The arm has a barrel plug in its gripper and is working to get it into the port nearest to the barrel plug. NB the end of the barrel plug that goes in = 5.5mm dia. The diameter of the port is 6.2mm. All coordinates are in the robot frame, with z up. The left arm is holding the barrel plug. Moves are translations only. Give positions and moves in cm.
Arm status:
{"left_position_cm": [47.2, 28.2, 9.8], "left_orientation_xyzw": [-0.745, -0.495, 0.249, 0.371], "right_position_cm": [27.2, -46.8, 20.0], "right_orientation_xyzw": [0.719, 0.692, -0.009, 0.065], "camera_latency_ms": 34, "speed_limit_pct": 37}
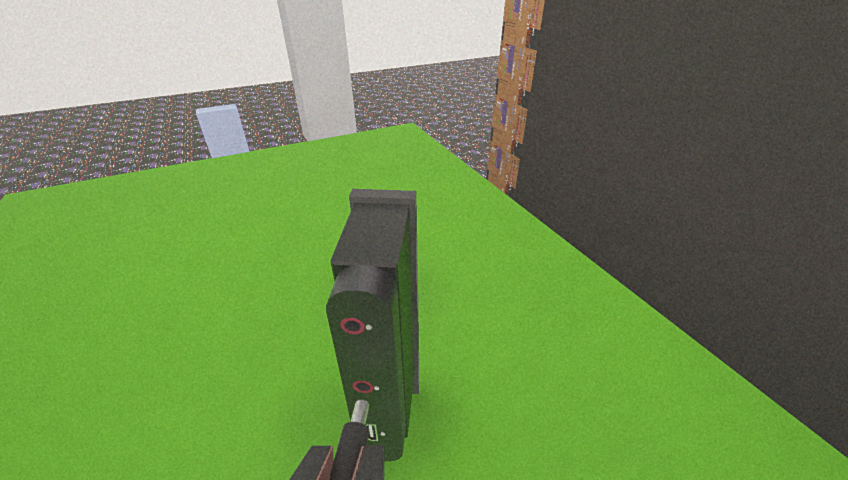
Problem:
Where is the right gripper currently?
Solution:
[27.2, -46.8, 20.0]

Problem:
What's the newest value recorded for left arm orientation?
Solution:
[-0.745, -0.495, 0.249, 0.371]

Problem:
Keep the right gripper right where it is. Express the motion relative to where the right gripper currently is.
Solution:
[0.0, 0.0, 0.0]
